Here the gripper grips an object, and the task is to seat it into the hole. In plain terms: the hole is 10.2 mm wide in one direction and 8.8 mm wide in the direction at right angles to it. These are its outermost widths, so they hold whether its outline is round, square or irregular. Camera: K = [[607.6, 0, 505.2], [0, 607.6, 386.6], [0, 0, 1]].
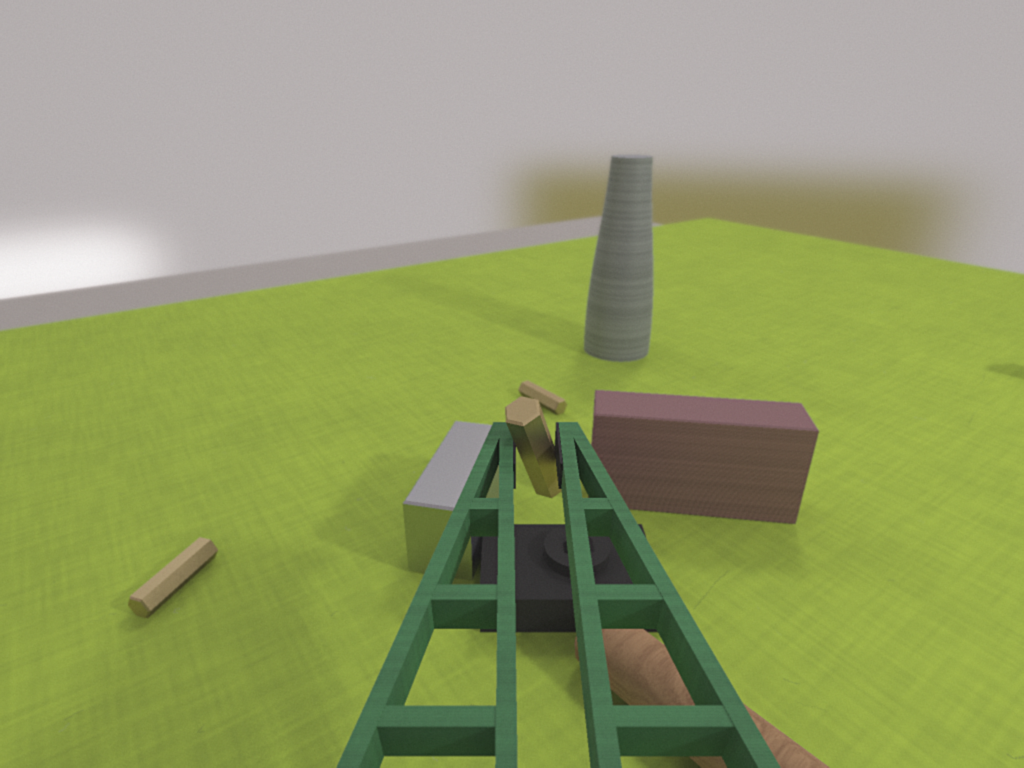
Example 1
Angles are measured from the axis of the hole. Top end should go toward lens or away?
away
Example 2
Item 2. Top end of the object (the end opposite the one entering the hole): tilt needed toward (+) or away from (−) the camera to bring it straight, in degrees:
-22°
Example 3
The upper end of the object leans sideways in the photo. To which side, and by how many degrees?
Left, 13°
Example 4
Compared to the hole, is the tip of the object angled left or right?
Right.
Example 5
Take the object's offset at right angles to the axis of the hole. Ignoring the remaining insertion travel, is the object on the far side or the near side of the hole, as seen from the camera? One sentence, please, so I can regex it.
It is on the near side.
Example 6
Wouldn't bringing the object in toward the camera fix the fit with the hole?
No
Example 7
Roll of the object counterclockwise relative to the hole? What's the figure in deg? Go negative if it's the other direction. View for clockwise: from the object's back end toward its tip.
0
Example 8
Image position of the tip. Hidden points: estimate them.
(550, 484)
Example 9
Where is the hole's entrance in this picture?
(576, 545)
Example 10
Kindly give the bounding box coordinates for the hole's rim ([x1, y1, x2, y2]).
[563, 535, 590, 554]
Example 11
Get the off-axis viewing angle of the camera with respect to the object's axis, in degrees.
36 deg
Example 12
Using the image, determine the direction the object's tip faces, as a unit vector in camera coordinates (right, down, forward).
[0.27, 0.67, 0.69]
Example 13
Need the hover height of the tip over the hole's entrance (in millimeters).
40.3 mm
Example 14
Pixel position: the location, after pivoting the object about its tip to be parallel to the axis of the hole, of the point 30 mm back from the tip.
(554, 383)
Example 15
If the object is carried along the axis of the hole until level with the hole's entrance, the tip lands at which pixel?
(546, 598)
